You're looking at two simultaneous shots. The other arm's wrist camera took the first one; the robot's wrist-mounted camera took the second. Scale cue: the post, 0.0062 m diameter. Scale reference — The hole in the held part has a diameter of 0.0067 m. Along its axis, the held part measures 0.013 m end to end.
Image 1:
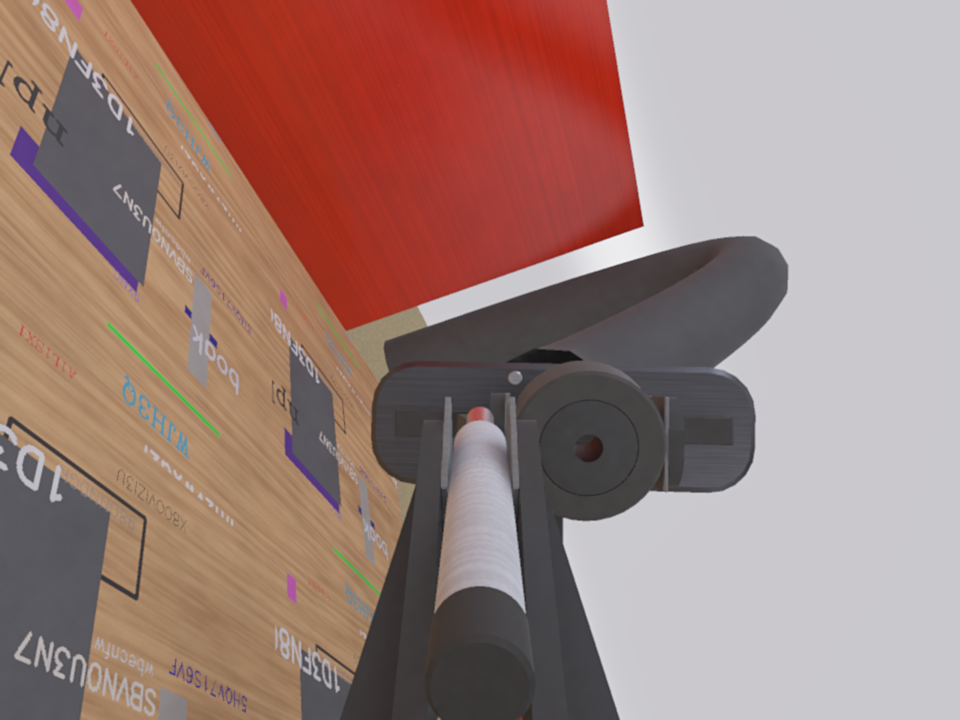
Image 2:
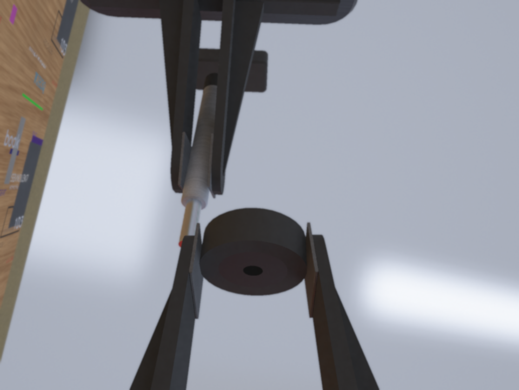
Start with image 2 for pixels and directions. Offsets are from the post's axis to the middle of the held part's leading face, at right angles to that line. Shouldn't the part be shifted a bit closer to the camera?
No
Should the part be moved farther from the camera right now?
Yes
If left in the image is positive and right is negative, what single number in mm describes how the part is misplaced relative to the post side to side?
-24 mm
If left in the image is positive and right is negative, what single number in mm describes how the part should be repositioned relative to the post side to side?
+24 mm
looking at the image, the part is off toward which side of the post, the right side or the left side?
the right side
